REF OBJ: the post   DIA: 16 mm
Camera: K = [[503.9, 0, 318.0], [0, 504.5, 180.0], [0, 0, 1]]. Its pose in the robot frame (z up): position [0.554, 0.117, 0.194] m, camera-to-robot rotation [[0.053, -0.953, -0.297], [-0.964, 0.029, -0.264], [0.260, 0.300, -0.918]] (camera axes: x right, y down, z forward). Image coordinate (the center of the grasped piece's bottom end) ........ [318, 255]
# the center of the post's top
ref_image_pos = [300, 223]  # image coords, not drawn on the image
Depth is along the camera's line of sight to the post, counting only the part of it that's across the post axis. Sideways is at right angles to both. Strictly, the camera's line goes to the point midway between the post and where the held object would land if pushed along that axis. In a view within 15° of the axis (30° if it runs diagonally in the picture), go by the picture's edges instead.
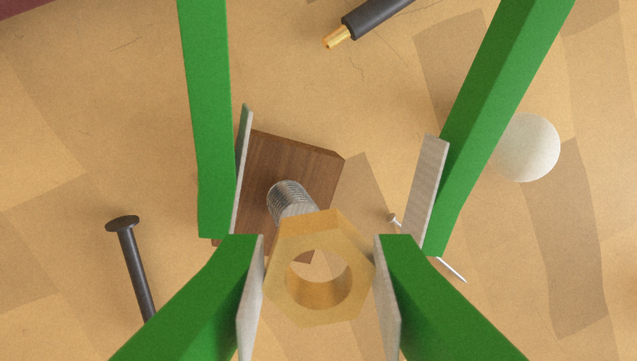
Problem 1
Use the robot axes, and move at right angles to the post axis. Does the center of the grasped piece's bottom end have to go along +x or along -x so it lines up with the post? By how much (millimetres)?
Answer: -x, 4.8 mm
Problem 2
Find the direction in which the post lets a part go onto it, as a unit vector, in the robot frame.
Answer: [0.00, 0.00, -1.00]
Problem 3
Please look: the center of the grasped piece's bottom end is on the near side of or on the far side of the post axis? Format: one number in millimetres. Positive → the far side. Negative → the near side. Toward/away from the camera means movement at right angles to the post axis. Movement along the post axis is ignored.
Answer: -5.8
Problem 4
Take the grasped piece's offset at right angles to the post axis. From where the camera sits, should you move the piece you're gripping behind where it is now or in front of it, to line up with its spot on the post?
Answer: Behind
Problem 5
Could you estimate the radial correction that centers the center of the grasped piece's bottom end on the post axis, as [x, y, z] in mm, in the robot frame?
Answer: [-4.8, -3.3, 0.0]
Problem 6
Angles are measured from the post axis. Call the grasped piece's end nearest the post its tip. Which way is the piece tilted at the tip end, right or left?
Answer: Right
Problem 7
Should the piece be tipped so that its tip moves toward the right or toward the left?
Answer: Its tip should move toward the left.
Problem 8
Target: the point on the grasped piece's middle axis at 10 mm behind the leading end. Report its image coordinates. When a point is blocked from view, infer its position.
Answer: [318, 273]
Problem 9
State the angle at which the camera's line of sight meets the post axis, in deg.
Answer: 26°
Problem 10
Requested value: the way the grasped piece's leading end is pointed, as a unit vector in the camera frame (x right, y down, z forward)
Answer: [0.00, -0.32, 0.95]
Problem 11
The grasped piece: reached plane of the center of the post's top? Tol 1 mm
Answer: no
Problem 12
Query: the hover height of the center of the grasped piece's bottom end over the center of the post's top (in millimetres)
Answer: 34.5 mm
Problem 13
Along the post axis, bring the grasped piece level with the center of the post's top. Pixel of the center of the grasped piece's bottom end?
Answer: [291, 210]
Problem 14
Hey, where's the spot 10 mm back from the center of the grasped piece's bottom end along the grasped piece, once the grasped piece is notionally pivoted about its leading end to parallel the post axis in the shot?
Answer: [328, 272]
